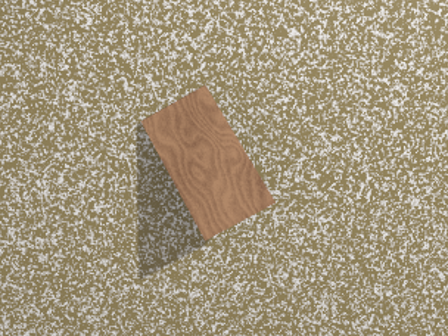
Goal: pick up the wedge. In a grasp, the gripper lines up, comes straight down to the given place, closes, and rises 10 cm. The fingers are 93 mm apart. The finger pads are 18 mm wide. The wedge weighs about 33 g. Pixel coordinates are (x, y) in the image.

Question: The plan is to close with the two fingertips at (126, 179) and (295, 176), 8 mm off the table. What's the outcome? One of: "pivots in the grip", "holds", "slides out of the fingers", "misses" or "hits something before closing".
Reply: holds
